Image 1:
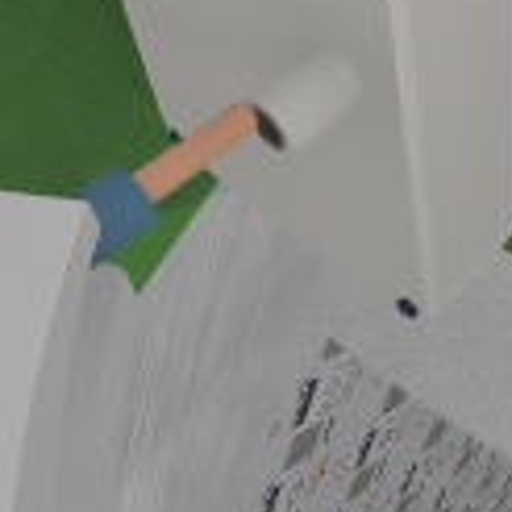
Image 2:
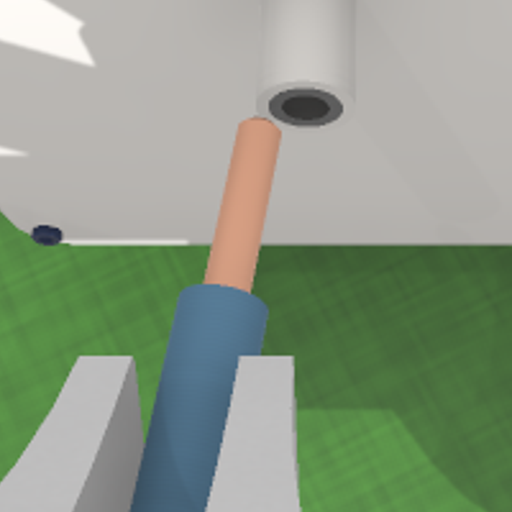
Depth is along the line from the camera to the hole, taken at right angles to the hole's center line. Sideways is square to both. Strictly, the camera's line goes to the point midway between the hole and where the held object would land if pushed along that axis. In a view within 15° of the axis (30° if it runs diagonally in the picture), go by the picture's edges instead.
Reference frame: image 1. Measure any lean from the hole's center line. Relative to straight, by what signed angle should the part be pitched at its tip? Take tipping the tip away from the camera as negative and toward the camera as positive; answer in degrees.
+8°
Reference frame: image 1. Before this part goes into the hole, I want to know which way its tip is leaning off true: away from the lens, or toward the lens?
Away from the lens
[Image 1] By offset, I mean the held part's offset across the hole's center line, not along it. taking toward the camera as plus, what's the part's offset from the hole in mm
+3 mm
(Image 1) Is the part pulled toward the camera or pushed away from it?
pulled
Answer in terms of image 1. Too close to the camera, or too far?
Too close.
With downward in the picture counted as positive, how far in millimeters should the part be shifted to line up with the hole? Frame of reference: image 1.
+3 mm
